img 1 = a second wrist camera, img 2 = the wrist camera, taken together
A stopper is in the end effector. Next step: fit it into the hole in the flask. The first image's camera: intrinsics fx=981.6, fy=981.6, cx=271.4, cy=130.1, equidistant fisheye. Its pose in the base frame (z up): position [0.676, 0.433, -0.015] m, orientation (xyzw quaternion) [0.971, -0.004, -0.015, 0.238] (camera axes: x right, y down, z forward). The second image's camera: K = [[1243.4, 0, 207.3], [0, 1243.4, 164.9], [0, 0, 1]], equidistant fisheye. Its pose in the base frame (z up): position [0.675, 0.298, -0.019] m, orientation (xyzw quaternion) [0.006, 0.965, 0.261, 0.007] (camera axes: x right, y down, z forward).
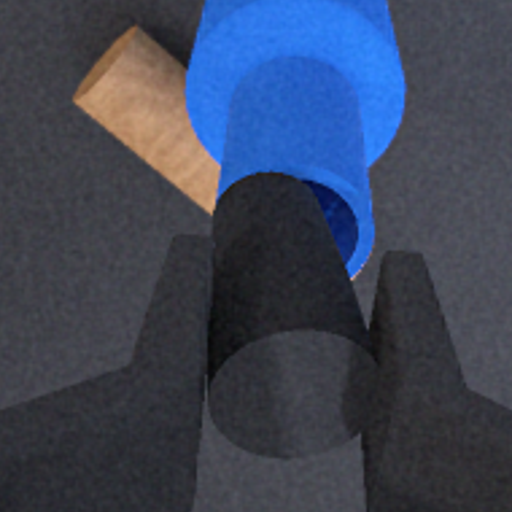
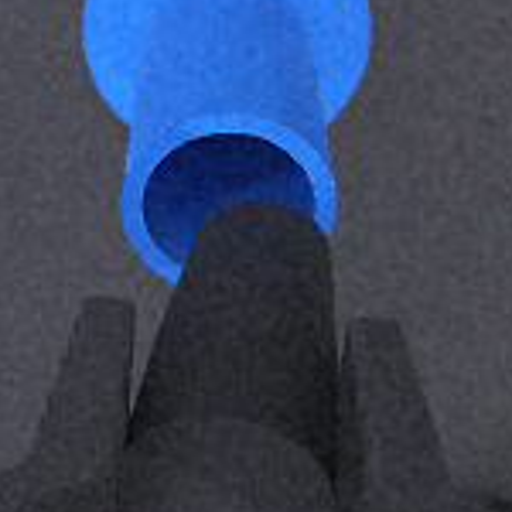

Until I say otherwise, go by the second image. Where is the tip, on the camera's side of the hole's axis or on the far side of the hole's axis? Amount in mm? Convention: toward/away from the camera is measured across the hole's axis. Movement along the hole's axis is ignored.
Far side, 4 mm
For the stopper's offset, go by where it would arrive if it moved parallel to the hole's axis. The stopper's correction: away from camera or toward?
Toward the camera.
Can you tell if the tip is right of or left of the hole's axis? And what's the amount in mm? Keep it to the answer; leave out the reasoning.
Right, 3 mm
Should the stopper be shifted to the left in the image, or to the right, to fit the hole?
It should be shifted to the left.
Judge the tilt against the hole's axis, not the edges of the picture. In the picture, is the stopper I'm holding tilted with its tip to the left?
No
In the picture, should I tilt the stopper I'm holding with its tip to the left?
Yes
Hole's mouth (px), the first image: [293, 234]
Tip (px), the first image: [266, 219]
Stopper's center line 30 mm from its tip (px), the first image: [293, 379]
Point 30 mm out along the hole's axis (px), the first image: [290, 393]
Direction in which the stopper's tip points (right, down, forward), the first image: [-0.09, -0.46, 0.88]
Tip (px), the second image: [262, 258]
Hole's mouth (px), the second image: [228, 208]
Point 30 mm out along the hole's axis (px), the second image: [230, 414]
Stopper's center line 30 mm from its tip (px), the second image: [226, 474]
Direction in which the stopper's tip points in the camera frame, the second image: [0.13, -0.50, 0.85]
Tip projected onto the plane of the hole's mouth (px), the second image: [261, 242]
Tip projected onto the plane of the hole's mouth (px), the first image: [267, 207]
